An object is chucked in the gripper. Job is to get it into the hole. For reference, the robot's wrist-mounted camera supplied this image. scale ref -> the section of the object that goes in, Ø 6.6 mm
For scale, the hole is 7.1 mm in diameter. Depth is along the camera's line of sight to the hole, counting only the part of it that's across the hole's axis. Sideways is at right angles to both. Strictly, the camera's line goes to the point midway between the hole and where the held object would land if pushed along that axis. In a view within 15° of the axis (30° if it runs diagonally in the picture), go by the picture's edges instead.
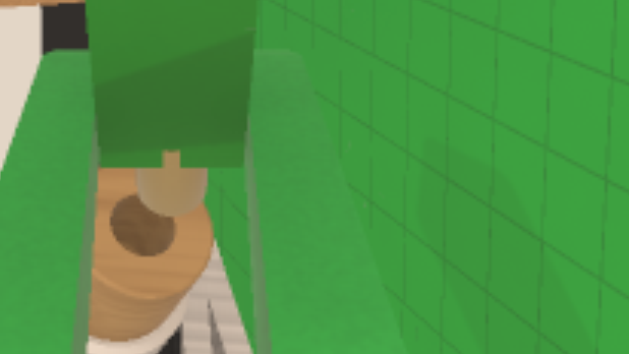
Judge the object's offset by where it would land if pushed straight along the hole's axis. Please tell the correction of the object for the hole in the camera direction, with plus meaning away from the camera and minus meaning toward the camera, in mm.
+2.9 mm
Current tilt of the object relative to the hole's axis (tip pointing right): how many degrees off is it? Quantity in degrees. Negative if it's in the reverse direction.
15
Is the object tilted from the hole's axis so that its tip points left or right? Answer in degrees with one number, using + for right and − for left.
15
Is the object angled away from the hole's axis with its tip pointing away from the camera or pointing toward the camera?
away
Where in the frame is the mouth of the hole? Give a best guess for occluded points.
(143, 224)
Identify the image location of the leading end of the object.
(171, 192)
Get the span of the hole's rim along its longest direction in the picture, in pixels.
68 px
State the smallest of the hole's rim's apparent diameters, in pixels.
59 px
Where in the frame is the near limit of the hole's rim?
(126, 250)
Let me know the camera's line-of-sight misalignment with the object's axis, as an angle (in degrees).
27°
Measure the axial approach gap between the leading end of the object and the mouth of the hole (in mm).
12.6 mm
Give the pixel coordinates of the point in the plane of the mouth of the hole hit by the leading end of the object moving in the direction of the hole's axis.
(134, 249)
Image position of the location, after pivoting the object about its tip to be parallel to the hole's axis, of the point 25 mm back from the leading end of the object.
(266, 50)
